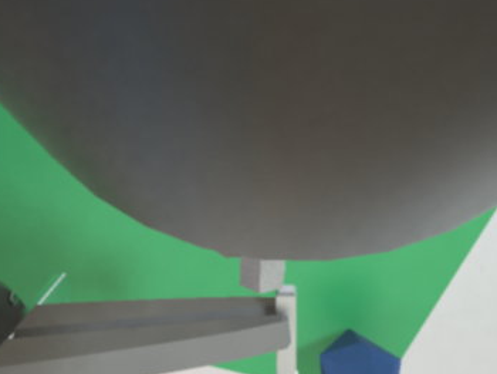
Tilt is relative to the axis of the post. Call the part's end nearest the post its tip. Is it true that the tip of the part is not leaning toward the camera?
Yes
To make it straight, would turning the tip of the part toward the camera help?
Yes
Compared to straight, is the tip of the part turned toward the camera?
No
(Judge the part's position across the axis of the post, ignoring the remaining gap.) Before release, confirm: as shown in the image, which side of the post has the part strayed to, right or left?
Left
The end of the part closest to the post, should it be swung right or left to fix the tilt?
It should be swung right.
